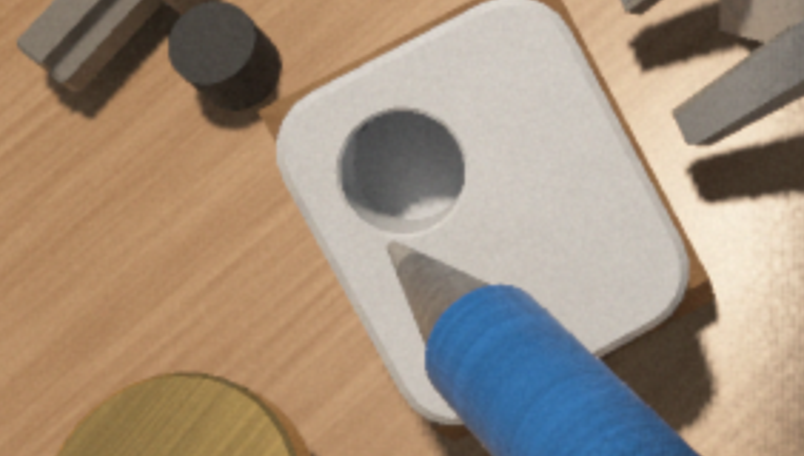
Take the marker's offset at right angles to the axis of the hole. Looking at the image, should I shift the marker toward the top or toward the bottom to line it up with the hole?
Shift it toward the top of the image.

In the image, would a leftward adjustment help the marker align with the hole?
No

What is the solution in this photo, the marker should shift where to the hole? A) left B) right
B

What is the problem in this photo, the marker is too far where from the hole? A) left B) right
A

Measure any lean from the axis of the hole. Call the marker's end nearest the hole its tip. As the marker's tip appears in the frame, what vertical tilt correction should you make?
Tip tilted down

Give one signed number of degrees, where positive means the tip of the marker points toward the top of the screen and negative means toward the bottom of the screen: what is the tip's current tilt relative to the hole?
18

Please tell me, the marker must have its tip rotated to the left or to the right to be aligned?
To the right.
